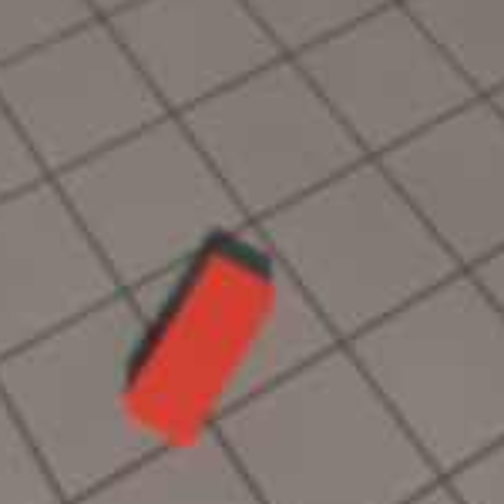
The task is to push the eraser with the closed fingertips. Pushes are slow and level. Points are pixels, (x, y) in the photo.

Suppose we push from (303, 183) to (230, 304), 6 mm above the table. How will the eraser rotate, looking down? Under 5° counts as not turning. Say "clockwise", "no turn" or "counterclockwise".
no turn
